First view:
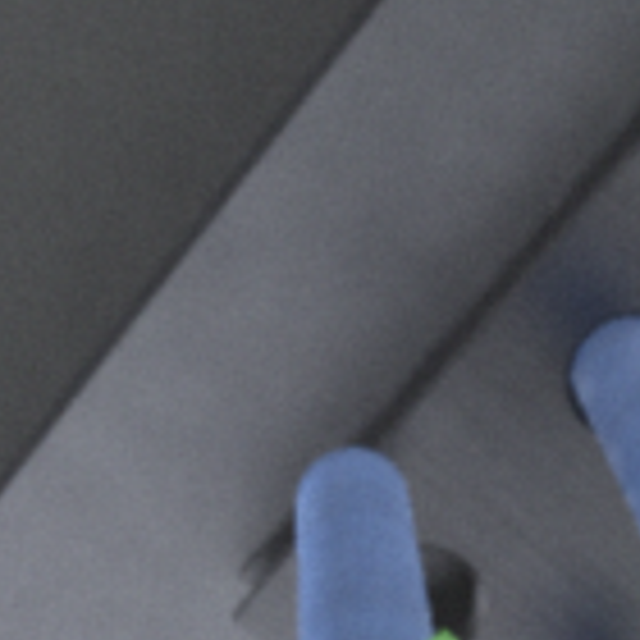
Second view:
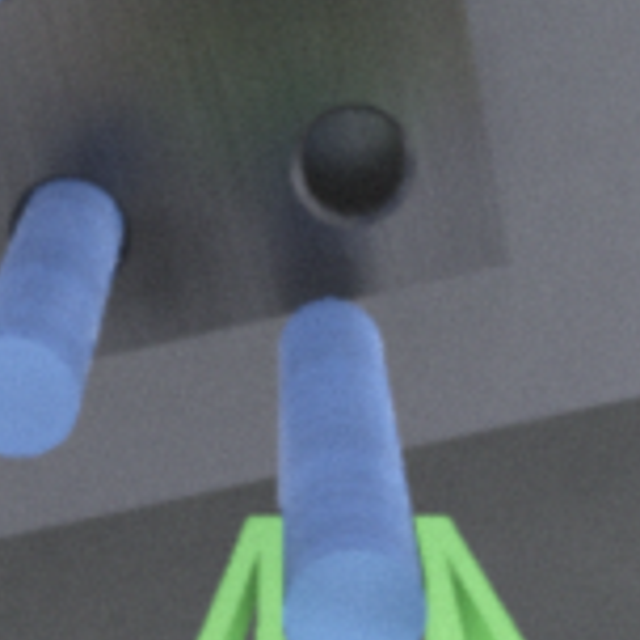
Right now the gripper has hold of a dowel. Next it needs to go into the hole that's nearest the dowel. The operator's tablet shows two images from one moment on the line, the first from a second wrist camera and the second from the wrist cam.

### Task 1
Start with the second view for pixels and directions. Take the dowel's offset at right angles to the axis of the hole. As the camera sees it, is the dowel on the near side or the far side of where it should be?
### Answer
the far side
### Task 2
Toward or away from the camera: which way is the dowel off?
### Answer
Away from the camera
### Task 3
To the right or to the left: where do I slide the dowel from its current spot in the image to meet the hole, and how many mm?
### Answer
To the right, 6 mm
